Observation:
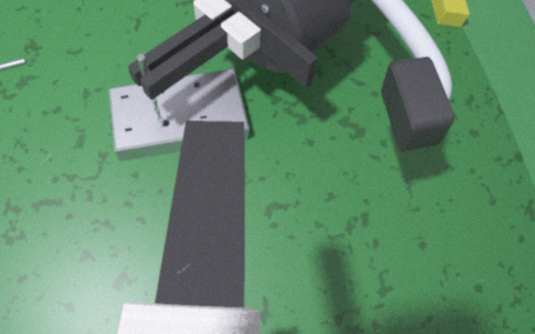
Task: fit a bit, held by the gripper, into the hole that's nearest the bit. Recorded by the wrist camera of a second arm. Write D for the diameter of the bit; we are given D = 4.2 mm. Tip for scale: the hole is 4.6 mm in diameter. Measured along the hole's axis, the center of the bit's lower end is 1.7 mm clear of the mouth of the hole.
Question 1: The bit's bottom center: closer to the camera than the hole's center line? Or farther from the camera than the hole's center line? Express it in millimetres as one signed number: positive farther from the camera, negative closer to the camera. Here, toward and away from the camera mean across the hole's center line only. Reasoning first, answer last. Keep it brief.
Bottom at (160, 123), hole at (166, 123)
Gap along the axis ≈ 1.7 mm
Pushed straight in, it lands at (160, 125)
Its miss has a component of 0.5 px closer to the camera
Scale that way ≈ 1.48 px/mm
Offset = 0.5 / 1.48 = 0.3 mm
Answer: -0.3

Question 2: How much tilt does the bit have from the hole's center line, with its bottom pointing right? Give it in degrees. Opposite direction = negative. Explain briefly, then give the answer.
Bottom at (160, 123)
50 mm back along its center line: (146, 76)
If it were straight, that would be at (151, 81)
The difference has a component of 3.5 px left
At about 1.95 px/mm, that's 3.5 / 1.95 = 1.8 mm
Its top leans asin(1.8 / 50) = 2° that way, so its bottom points right
Answer: 2

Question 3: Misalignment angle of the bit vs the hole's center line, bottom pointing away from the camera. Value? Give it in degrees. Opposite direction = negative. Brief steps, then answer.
If it were straight, the bit would be seen about 26° from end-on
It's seen about 31° from end-on
Its top leans 31 - 26 = 5° farther from the camera, so its bottom points closer to the camera
Answer: -5
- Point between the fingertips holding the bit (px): (138, 83)
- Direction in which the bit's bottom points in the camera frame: [0.08, 0.50, 0.86]
